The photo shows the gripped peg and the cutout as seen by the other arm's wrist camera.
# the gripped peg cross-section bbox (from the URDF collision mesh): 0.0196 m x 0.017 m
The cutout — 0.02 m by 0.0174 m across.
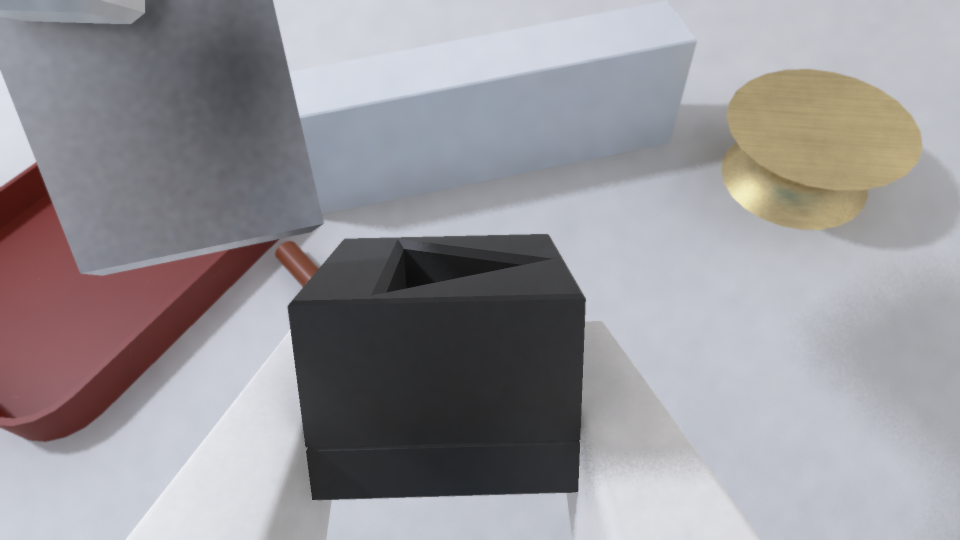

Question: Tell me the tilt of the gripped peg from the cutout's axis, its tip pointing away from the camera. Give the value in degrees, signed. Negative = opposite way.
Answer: 1

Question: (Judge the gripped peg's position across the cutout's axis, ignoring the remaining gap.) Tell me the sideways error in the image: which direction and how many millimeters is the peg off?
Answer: Left, 23.2 mm

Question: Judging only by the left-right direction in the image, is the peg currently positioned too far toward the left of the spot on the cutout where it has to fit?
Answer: Yes

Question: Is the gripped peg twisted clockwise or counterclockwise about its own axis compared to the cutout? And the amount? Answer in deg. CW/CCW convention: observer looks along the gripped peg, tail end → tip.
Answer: 11° clockwise

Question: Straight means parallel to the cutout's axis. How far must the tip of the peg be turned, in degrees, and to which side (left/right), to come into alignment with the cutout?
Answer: 7 degrees, left

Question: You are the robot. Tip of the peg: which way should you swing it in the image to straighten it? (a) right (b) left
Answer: b

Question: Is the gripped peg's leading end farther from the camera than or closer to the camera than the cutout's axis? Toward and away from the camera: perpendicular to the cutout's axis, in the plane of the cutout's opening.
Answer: closer

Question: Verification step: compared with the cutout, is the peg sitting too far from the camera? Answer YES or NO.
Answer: NO

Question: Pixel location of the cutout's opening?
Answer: (442, 261)

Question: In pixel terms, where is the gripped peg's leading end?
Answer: (216, 239)

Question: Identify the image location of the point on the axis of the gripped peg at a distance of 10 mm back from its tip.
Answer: (184, 133)

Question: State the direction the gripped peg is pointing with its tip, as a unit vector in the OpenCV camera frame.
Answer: [0.13, 0.93, 0.34]

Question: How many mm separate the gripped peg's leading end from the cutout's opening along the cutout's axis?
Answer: 6.5 mm

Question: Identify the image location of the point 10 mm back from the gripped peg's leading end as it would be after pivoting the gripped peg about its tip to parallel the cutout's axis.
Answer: (198, 132)

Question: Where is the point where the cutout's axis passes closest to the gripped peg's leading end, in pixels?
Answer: (440, 208)

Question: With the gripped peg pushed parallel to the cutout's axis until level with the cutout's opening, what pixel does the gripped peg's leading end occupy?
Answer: (226, 303)
